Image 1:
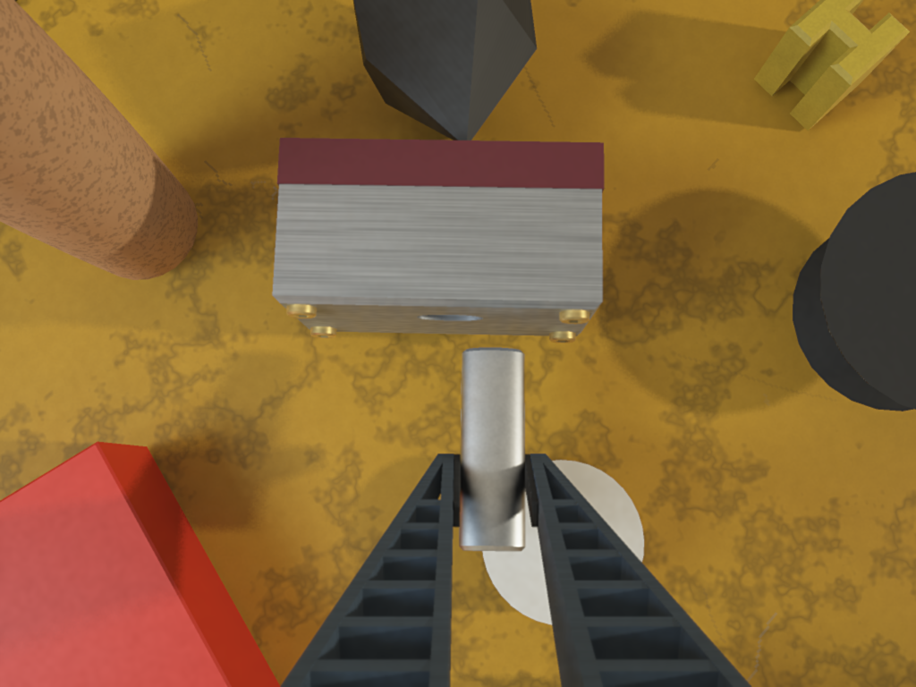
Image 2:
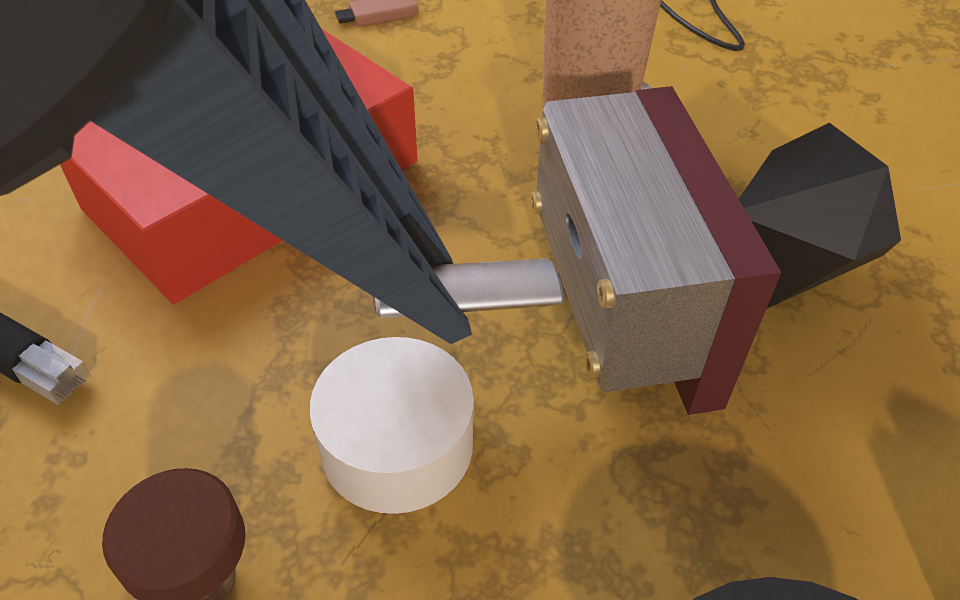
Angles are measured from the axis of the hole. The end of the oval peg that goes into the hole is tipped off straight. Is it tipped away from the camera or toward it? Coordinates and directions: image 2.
away
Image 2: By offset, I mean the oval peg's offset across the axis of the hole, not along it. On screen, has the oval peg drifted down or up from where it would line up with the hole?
Down
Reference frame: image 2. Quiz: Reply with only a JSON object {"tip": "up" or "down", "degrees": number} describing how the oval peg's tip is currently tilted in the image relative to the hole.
{"tip": "down", "degrees": 4}
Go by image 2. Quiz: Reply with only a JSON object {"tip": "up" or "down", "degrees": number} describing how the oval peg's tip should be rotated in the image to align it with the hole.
{"tip": "up", "degrees": 4}
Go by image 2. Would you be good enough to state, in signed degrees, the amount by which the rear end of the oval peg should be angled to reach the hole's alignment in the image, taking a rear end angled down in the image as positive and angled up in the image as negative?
+4°
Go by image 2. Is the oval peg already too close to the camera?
Yes
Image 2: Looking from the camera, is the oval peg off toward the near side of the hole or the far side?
Near side
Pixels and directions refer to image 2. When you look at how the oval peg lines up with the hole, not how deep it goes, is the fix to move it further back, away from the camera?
Yes
